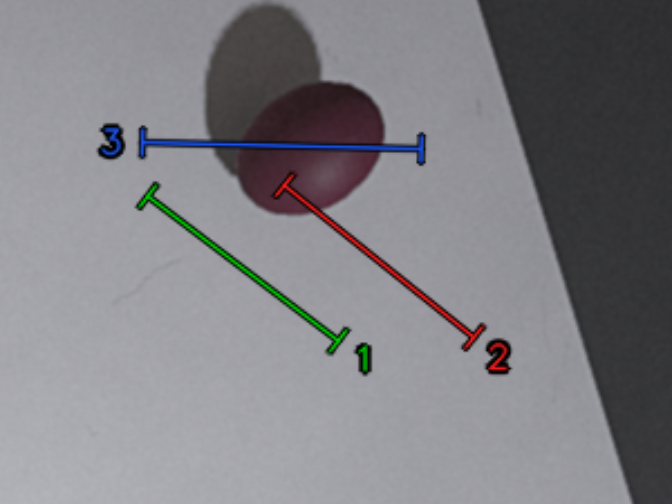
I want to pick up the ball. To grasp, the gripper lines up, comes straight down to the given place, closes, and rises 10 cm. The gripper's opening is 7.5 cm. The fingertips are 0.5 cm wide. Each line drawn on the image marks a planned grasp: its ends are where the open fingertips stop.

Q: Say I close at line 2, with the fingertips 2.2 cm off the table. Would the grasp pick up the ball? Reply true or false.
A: false
